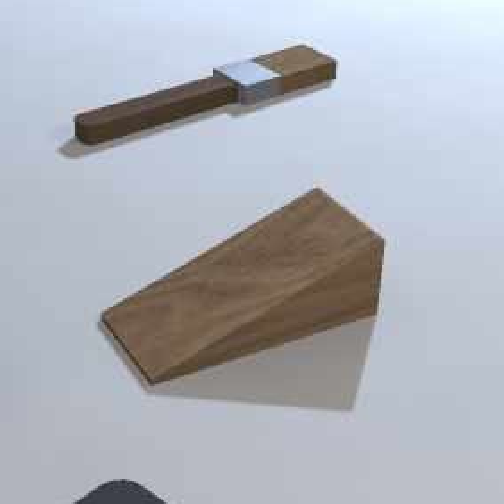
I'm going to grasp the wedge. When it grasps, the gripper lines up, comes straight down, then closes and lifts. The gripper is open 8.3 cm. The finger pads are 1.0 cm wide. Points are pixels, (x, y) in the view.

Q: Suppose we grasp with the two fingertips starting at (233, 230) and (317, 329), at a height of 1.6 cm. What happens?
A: It's held firmly, and lifts cleanly.
